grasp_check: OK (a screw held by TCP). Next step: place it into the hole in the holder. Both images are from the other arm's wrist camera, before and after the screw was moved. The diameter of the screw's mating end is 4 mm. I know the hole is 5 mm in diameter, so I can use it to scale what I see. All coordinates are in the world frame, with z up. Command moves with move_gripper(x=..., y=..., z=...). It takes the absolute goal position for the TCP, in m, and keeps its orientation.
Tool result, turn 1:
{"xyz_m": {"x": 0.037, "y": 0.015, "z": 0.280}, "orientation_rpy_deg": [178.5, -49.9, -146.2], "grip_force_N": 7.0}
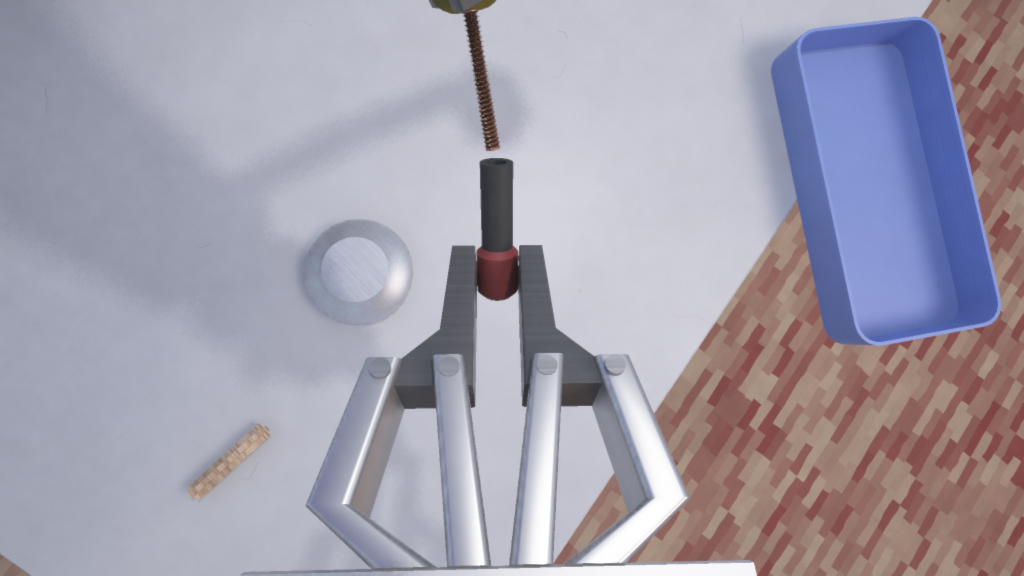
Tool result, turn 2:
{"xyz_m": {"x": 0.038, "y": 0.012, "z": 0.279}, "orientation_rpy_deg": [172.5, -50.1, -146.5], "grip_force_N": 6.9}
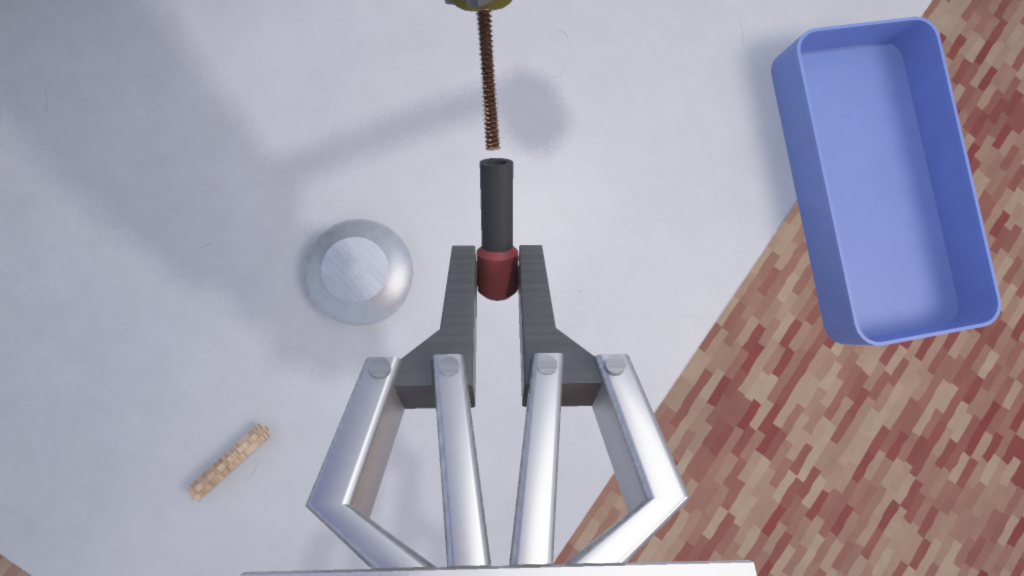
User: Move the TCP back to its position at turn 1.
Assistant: move_gripper(x=0.037, y=0.015, z=0.280)

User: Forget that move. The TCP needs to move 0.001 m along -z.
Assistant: move_gripper(x=0.038, y=0.012, z=0.278)
